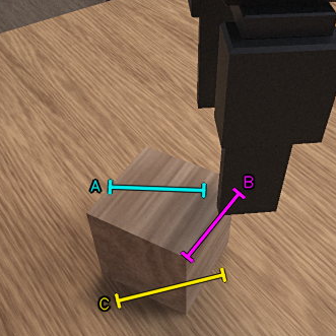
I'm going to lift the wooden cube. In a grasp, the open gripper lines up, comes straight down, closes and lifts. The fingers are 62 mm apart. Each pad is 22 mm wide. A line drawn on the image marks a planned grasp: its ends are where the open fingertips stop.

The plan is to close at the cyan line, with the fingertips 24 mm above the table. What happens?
It slips out as the fingers close.
